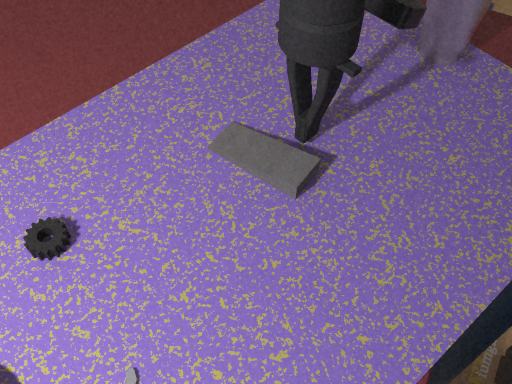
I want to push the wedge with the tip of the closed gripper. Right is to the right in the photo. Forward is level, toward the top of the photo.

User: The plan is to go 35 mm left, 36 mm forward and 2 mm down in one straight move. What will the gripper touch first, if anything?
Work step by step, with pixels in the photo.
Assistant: Path of the gripper's tip: (306, 134) to (273, 111)
Height above the table: 8 mm to 6 mm
Nothing is in the way.
Answer: Nothing
